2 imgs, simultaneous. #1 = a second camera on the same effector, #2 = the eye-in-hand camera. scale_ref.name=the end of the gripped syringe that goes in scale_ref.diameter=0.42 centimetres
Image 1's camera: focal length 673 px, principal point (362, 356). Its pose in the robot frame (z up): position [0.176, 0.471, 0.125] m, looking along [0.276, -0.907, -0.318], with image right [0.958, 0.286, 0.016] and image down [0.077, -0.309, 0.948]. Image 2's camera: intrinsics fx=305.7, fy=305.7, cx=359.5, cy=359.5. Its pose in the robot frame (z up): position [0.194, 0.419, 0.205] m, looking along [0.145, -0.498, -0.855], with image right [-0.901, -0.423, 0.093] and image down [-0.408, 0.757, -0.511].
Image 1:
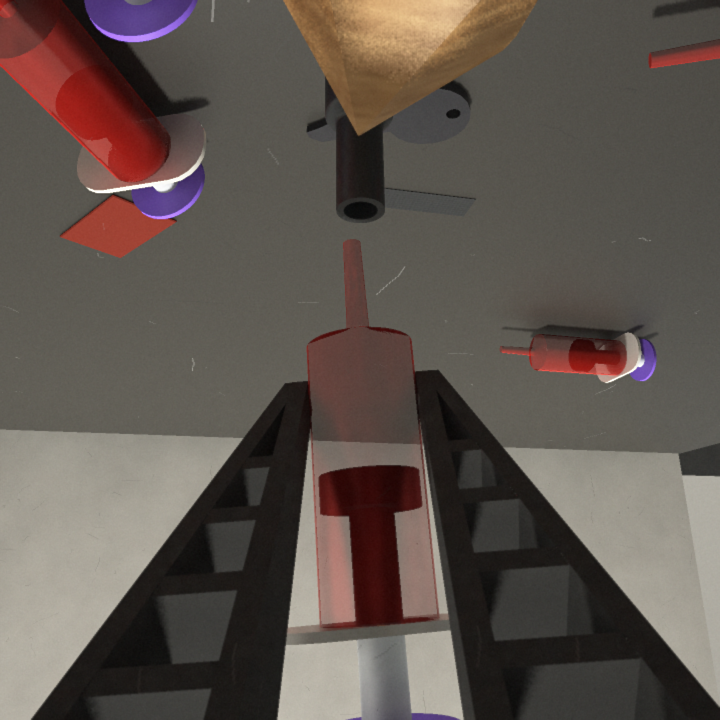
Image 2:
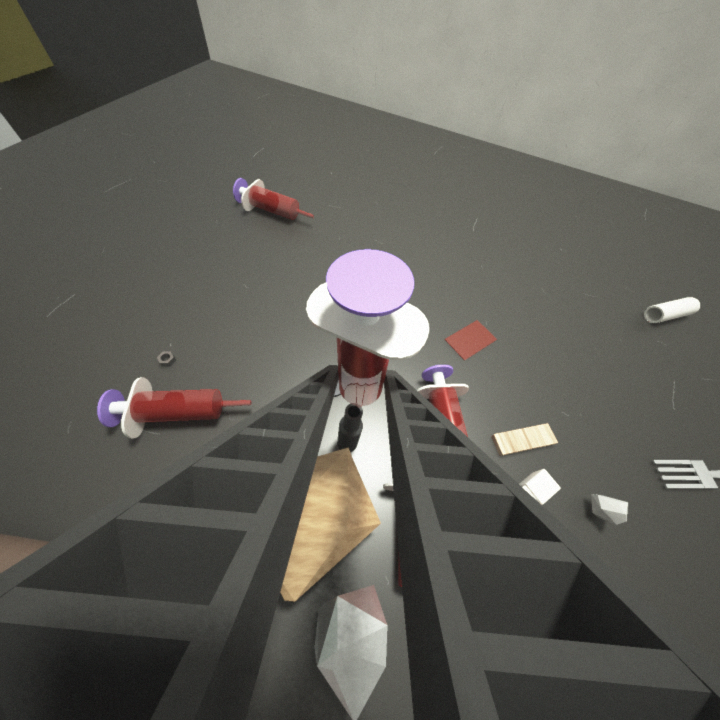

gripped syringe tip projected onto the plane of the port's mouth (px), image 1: (351, 215)
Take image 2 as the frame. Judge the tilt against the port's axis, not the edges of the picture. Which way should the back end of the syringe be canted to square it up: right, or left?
It should be canted right.
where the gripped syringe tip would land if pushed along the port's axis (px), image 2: (358, 408)
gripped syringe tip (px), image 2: (359, 404)
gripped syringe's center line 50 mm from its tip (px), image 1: (371, 507)
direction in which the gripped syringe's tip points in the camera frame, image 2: [-0.04, 0.51, 0.86]
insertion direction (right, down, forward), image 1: [-0.02, -0.95, 0.32]
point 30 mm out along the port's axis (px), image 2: (359, 385)
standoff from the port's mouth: 0.006 m
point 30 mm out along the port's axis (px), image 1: (363, 358)
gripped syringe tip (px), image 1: (351, 243)
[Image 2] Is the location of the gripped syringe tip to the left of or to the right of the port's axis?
right
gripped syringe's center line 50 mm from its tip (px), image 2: (363, 350)
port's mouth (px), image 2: (354, 411)
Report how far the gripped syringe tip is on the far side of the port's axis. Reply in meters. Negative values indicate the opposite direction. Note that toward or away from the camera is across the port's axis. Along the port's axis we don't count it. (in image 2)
0.002
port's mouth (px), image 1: (360, 210)
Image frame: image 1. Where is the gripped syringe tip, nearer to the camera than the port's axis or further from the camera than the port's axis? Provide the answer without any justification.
further
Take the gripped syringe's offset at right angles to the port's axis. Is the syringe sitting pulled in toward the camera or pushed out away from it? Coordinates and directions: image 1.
Pushed out away from the camera, 2 mm.
